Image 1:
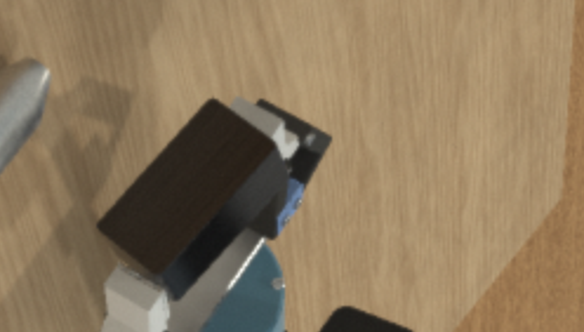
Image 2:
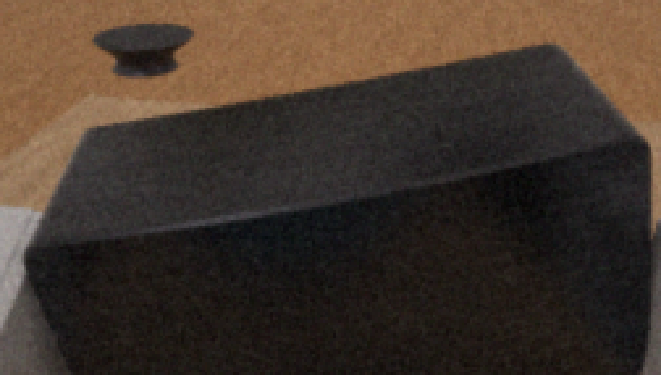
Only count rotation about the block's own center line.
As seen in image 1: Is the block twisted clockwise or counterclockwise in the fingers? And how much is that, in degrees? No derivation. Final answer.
10° clockwise
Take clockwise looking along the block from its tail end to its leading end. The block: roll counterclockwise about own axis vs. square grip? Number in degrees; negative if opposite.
10
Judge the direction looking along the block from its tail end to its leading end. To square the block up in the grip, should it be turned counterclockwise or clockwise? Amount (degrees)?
10° clockwise
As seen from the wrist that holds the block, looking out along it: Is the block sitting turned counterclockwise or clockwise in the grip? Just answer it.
counterclockwise
